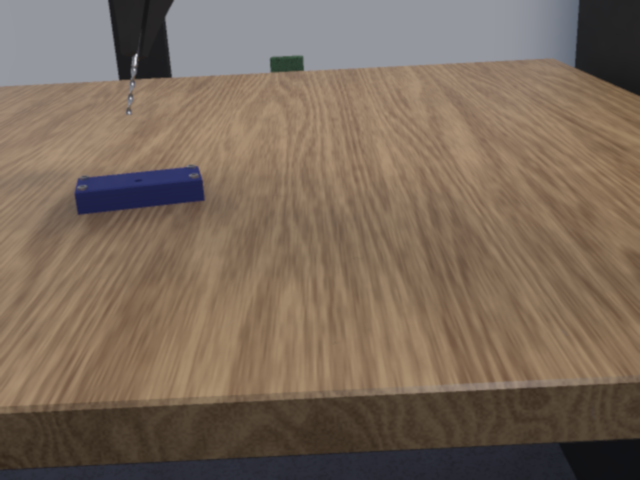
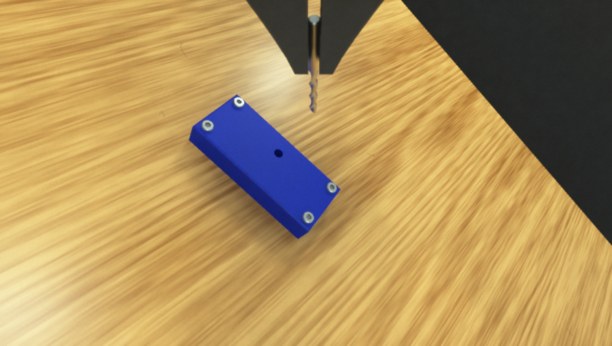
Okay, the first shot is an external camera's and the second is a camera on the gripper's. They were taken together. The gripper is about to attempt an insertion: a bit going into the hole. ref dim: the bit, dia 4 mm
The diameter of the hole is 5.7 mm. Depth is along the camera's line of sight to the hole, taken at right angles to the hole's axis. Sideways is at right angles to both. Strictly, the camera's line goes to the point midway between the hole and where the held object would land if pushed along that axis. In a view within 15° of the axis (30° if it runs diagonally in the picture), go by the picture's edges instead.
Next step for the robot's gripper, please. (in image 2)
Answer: Tilt the bit's tail end 16 degrees right and 21 degrees to the far side, pivoting on its leading end. Shift the bit 1 mm left. Then push it straight in.
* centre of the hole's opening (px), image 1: (138, 180)
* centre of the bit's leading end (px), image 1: (128, 114)
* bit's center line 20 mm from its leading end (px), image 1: (132, 86)
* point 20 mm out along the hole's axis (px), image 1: (134, 153)
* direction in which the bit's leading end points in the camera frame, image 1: [-0.10, 0.99, -0.08]
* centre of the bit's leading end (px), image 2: (312, 109)
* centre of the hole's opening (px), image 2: (278, 153)
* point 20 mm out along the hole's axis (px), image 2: (291, 136)
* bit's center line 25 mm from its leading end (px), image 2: (313, 81)
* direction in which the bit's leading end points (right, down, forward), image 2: [0.01, 0.31, 0.95]
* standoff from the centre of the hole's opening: 47 mm
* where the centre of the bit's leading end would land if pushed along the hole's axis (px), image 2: (279, 154)
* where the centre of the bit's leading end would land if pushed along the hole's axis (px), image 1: (137, 180)
